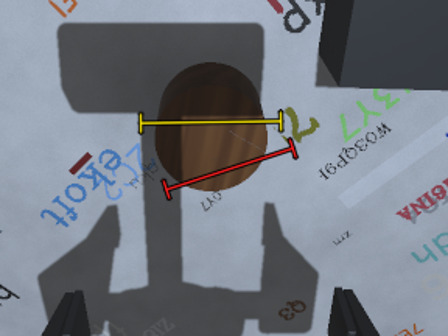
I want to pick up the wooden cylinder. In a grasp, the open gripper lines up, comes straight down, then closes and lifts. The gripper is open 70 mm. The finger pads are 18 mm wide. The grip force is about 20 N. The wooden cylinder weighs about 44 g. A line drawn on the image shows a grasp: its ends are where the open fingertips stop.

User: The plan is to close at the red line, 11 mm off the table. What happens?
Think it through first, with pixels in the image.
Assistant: Open fingertips: (166, 189) and (292, 148)
Way in: clear.
The fingers overlap it by 23 mm from their tips.
They meet a corner or a slope.
That's too steep for friction to hold.
Answer: It slips out as the fingers close.
